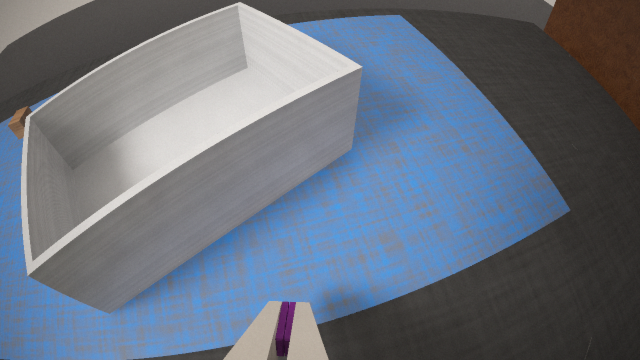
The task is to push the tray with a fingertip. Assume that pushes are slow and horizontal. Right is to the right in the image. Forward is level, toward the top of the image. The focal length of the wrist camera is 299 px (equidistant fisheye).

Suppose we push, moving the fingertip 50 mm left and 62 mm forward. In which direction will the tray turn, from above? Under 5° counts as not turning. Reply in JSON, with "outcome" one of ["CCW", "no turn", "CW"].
{"outcome": "no turn"}

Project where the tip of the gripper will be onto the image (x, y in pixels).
(194, 171)

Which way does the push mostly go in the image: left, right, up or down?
up

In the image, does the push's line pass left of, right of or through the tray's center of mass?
Through it

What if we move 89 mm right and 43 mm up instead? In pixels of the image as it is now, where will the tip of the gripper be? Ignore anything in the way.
(578, 252)

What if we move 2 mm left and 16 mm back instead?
(282, 353)

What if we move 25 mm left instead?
(224, 305)
